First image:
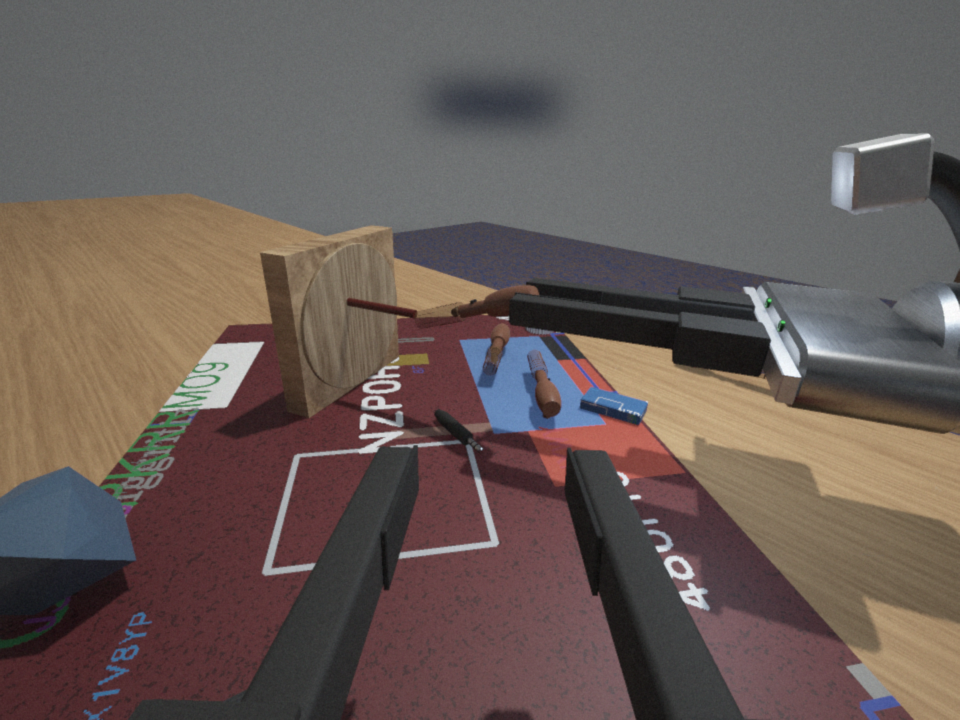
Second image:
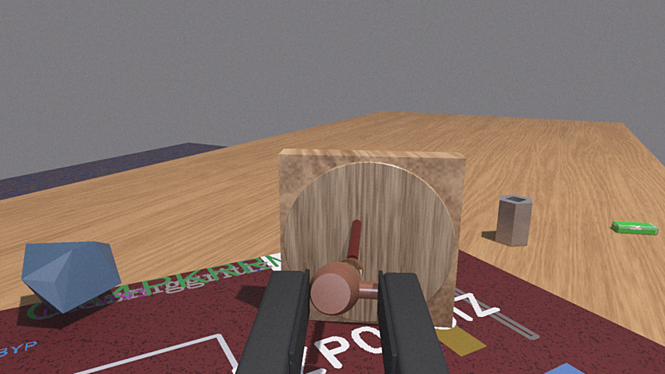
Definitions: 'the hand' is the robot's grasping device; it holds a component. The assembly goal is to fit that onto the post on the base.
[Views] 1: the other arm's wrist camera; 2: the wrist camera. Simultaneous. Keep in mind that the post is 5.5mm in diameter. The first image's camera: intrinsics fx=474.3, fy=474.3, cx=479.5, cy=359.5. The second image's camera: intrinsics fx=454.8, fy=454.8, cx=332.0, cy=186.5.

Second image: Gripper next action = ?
Tilt the component's tail end 4 deg right and 20 deg to the far side, pivoting on its leading end. Move the component 3 mm to the near side. Then slide it straight on.
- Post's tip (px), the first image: (415, 314)
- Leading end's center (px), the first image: (419, 320)
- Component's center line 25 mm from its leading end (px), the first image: (453, 313)
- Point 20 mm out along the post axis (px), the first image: (444, 319)
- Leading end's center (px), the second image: (351, 269)
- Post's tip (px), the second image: (352, 260)
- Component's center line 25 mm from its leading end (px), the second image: (346, 275)
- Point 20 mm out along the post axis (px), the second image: (349, 280)
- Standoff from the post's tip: 3 mm
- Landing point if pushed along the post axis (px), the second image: (351, 266)
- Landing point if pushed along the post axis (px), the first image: (415, 319)
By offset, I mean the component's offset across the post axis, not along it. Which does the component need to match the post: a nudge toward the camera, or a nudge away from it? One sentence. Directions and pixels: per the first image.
It needs a nudge toward the camera.
